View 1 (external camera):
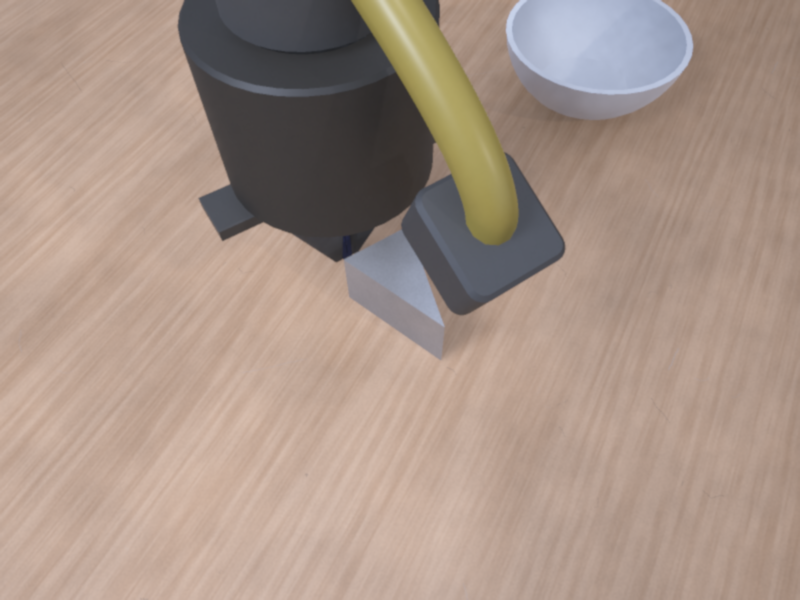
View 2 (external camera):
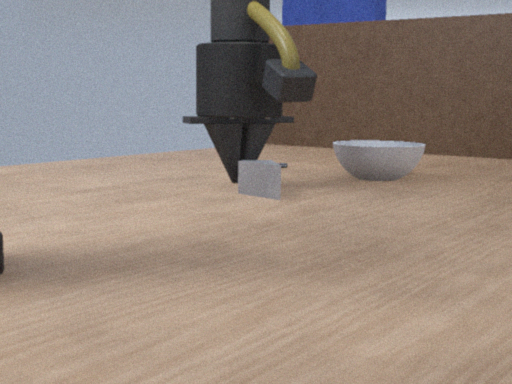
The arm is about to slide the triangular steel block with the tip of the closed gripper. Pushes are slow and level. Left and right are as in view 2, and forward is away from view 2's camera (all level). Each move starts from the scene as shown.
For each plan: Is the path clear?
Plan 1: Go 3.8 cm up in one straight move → Yes
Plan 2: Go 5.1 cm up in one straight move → Yes
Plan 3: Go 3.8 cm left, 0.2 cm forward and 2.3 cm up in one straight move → Yes
